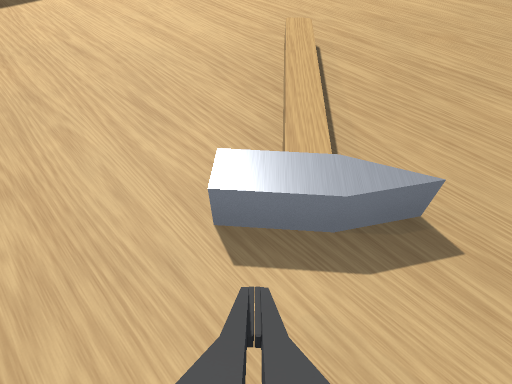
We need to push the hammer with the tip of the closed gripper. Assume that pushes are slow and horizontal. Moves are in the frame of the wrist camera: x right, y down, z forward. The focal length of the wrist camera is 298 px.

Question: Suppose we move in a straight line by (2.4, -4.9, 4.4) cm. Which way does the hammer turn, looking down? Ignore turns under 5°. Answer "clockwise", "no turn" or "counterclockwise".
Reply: no turn

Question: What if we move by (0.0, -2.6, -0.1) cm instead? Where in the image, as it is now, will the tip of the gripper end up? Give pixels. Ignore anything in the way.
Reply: (254, 219)

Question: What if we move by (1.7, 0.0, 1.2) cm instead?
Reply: (296, 281)

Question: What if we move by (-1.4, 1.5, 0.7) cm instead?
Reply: (218, 324)

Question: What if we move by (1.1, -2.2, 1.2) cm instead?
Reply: (282, 226)
